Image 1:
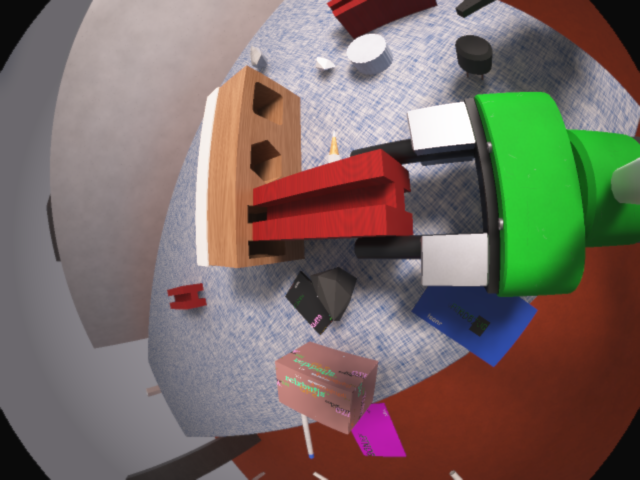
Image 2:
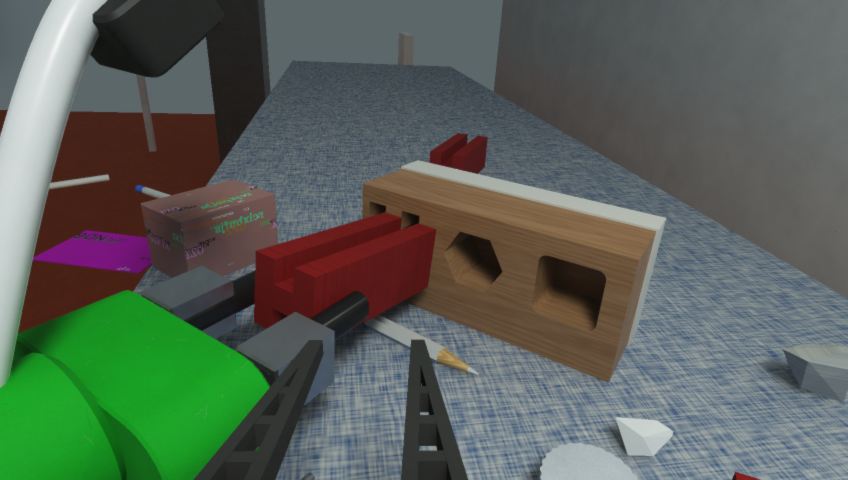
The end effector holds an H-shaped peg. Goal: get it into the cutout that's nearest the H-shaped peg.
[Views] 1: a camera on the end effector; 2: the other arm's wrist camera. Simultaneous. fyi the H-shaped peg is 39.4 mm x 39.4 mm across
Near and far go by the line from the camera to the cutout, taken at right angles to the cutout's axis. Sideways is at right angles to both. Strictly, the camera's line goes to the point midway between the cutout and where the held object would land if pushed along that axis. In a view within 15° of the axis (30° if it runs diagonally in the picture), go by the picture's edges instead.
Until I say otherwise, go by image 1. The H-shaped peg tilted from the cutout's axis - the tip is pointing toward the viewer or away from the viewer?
away
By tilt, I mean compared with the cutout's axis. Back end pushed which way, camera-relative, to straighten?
Away from the camera.
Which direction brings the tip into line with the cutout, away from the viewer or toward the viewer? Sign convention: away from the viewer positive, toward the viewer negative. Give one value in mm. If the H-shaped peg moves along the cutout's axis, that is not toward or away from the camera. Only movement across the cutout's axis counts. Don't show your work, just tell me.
-6.0
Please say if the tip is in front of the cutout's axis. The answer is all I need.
no
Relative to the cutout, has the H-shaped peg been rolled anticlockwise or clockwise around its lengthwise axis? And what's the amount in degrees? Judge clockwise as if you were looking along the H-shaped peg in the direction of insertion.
clockwise, 1°
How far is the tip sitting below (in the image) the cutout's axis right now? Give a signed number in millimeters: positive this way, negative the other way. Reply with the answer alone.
-12.1
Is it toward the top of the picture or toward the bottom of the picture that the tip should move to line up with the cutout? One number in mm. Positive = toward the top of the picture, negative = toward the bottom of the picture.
-12.1
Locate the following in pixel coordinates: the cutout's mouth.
(267, 231)
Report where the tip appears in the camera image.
(273, 215)
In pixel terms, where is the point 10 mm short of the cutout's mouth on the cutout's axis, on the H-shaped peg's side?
(276, 231)
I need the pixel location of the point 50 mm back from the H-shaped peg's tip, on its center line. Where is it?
(320, 208)
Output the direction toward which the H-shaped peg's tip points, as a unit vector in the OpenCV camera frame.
[-0.75, 0.02, 0.66]
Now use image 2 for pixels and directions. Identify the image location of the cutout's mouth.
(392, 236)
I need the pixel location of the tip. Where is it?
(406, 249)
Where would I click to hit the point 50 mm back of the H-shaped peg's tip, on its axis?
(356, 270)
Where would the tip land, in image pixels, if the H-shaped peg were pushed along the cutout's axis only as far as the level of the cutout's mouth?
(408, 247)
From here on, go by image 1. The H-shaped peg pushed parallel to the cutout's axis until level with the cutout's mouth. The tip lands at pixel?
(271, 216)
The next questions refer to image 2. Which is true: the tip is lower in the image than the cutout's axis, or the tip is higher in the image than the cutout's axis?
lower
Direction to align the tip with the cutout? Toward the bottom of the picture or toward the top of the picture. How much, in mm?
up, 11.7 mm
